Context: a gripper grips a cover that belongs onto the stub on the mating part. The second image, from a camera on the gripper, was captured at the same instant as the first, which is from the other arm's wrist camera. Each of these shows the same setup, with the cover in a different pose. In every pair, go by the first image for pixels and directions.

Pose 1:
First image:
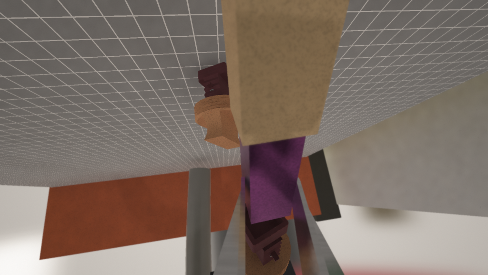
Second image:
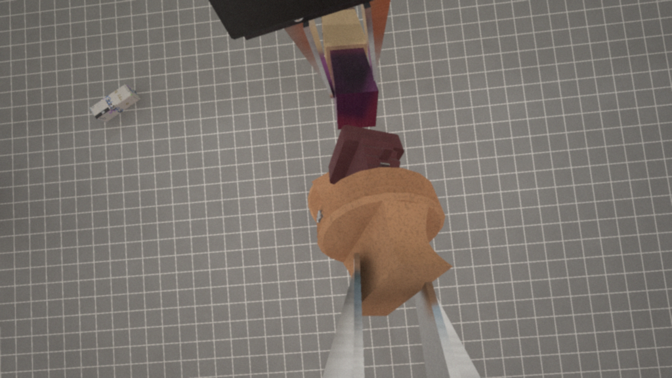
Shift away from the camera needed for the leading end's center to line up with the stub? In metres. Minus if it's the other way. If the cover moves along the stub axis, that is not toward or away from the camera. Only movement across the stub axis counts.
-0.0073

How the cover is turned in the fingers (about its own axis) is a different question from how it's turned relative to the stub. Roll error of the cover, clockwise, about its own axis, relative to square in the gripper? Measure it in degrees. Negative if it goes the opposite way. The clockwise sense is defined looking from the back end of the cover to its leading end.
18

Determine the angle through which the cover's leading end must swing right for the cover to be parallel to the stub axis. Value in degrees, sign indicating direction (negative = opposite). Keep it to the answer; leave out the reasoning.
0
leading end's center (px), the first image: [260, 216]
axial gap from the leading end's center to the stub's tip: 0.0294 m

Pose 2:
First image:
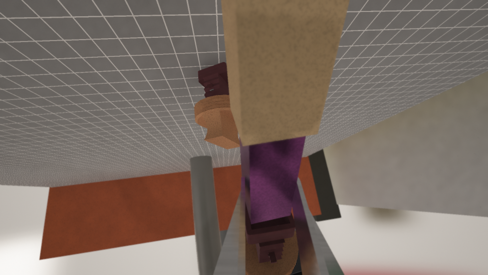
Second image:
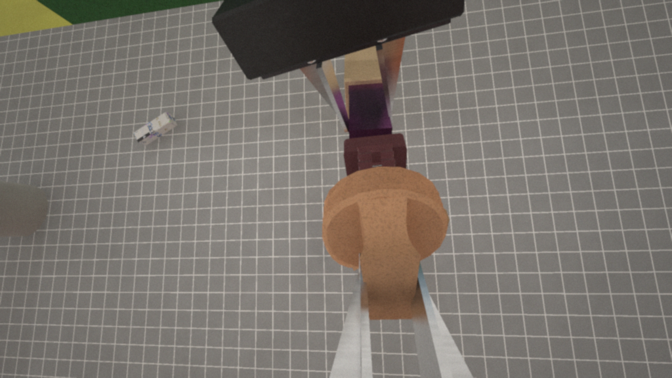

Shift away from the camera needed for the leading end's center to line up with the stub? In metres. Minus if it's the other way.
-0.0020

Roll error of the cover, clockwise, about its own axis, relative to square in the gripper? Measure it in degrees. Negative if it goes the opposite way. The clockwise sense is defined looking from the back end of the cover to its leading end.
-6

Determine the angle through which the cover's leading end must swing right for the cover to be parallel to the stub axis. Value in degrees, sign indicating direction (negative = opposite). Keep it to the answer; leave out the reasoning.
0
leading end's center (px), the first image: [266, 208]
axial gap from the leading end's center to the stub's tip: 0.0104 m
